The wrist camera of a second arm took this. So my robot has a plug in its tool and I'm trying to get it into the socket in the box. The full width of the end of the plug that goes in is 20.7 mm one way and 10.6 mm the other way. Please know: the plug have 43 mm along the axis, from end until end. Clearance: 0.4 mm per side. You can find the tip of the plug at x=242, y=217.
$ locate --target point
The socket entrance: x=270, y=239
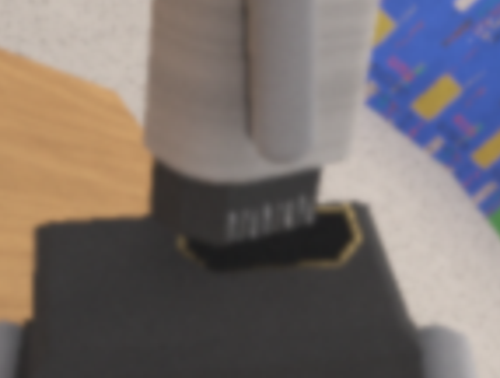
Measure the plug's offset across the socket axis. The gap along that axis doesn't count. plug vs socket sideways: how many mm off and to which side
3 mm, left

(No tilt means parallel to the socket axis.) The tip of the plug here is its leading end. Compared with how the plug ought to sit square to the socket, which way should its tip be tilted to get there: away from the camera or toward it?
Away from the camera

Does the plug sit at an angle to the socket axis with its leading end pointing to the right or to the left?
Left

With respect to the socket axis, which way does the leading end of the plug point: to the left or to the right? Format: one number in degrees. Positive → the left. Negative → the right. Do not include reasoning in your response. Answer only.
6

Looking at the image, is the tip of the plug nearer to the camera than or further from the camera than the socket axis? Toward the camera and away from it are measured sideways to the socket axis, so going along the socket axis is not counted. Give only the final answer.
Further

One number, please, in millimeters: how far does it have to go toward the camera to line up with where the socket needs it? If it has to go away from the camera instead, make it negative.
+1 mm

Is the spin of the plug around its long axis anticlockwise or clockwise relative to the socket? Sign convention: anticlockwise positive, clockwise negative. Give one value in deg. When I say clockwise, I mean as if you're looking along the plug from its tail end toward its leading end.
31

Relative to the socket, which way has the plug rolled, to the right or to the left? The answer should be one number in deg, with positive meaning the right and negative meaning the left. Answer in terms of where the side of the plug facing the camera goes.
31

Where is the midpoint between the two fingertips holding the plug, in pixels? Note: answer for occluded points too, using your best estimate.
x=261, y=89

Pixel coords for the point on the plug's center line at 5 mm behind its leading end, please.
x=246, y=179

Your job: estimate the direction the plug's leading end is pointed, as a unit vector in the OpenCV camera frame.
[-0.12, 0.86, 0.50]

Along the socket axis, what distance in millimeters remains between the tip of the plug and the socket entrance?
2 mm

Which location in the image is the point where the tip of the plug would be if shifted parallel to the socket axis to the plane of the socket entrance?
x=242, y=233

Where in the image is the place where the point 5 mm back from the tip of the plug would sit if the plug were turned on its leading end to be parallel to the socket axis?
x=242, y=182

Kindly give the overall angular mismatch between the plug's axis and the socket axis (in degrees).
12
